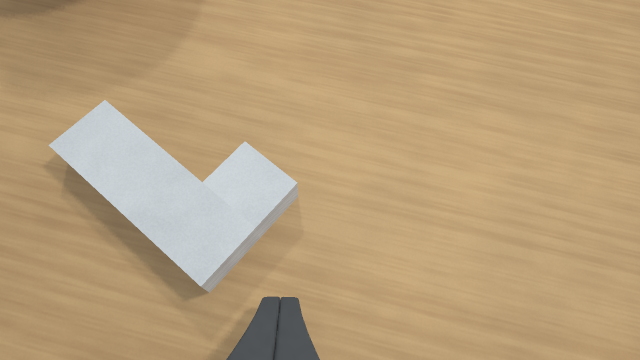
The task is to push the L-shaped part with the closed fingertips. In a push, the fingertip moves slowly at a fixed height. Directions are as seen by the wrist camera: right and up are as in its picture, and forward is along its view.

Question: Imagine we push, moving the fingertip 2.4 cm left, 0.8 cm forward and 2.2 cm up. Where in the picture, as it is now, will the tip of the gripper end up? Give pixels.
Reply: (219, 237)

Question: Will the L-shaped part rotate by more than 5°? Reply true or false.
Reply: false

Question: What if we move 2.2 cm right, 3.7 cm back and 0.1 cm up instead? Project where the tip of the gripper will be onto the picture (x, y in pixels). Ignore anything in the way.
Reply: (347, 334)
